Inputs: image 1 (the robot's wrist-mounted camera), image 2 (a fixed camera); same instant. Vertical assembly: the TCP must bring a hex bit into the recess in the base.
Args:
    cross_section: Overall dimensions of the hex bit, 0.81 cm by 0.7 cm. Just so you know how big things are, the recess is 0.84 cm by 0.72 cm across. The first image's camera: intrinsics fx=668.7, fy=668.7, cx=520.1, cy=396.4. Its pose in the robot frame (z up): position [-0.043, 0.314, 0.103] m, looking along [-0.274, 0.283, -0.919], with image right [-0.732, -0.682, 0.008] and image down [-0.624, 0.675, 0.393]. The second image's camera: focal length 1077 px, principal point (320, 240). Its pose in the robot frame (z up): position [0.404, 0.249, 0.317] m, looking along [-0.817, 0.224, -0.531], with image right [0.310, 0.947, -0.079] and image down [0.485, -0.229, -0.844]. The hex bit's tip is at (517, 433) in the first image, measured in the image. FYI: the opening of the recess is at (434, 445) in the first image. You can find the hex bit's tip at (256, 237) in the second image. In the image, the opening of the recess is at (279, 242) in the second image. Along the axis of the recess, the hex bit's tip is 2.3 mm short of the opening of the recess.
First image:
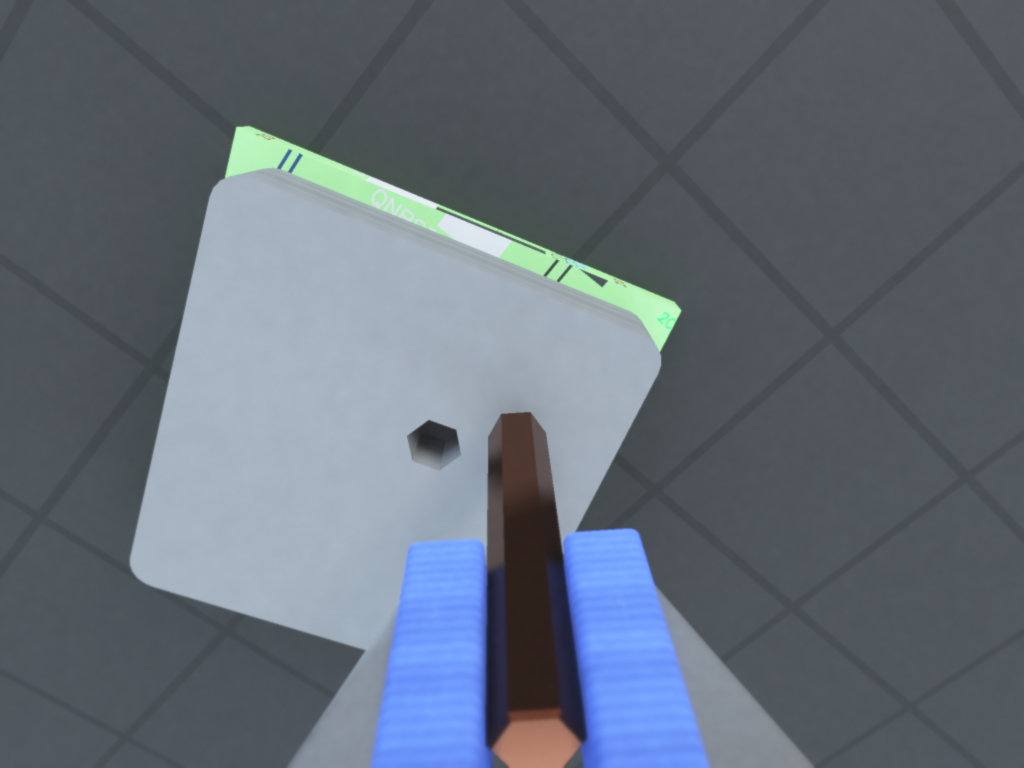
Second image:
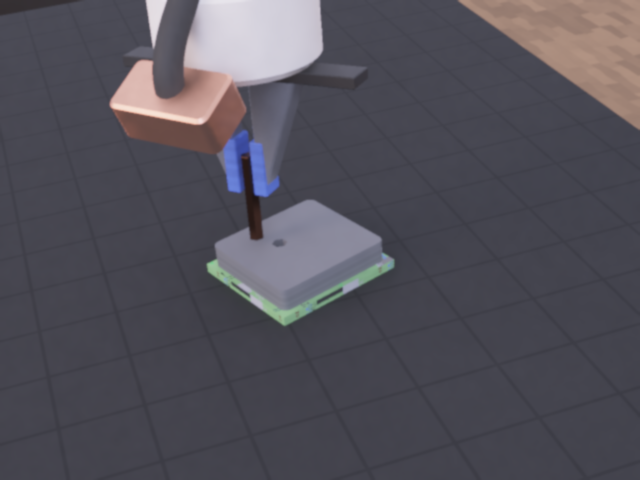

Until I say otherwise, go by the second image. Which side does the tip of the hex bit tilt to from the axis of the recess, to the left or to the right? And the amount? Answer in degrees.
Left, 1 deg
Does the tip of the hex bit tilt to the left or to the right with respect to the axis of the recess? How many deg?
Left, 1 deg
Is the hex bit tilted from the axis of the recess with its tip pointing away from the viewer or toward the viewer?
Toward
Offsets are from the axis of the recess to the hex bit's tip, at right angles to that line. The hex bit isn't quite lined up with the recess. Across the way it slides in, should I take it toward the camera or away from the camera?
toward
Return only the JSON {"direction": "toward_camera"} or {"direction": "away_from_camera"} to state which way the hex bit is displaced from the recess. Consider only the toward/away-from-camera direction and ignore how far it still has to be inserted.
{"direction": "away_from_camera"}
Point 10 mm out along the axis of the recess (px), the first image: (425, 480)
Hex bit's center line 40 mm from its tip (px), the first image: (531, 665)
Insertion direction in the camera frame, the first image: [-0.01, -0.39, 0.92]
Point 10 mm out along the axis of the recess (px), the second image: (277, 226)
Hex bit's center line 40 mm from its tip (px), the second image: (249, 168)
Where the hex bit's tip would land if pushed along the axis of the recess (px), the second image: (257, 241)
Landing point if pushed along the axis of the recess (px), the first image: (517, 425)
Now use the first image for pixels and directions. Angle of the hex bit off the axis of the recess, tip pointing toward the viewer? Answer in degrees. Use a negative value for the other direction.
4
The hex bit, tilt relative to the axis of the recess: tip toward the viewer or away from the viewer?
Toward
